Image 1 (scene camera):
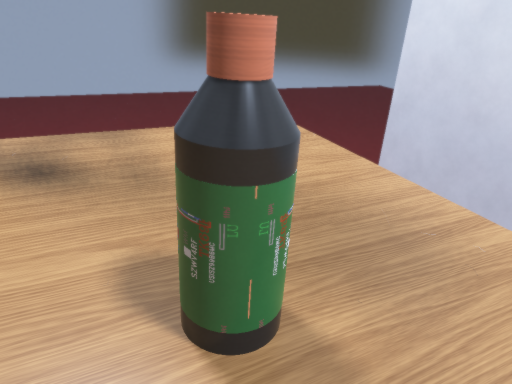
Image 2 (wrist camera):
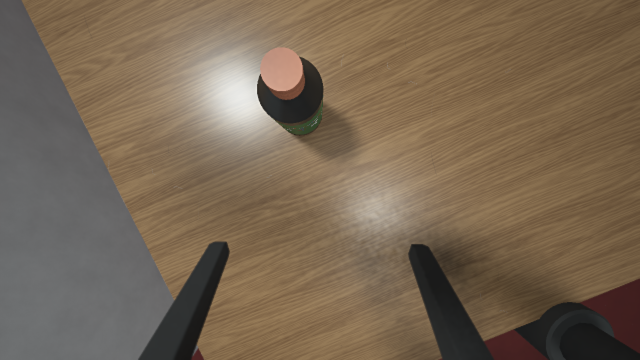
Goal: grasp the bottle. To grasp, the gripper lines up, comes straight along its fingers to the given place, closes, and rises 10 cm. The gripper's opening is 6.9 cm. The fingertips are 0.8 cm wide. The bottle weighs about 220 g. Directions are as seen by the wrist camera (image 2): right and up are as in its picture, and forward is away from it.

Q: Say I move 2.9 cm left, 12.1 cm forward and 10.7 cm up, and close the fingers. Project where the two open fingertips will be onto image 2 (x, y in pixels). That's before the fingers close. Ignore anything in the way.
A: [246, 86] and [325, 87]

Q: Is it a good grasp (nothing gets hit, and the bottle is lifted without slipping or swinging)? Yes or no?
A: Yes

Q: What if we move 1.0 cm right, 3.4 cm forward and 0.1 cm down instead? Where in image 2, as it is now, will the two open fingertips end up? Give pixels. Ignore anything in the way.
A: [272, 230] and [405, 232]

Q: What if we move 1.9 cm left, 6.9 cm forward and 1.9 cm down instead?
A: [238, 247] and [342, 248]

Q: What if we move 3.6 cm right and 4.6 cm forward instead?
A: [322, 224] and [444, 226]

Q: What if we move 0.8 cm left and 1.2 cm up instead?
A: [208, 214] and [389, 216]
